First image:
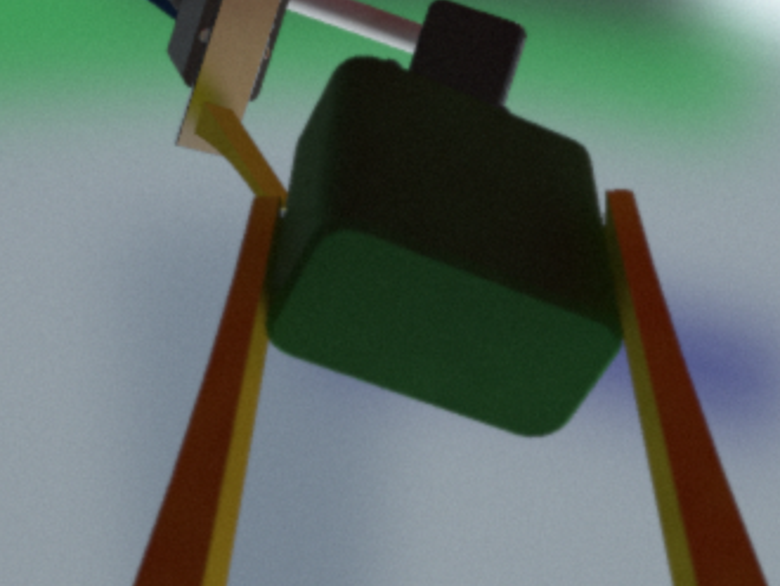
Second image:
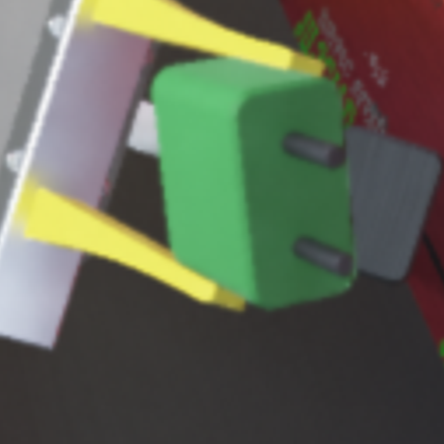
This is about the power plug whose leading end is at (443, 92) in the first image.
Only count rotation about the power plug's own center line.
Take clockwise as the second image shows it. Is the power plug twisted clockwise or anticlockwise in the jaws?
anticlockwise
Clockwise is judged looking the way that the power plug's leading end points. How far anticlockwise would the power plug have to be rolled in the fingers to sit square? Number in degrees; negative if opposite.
27
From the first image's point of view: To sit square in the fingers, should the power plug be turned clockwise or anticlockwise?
anticlockwise
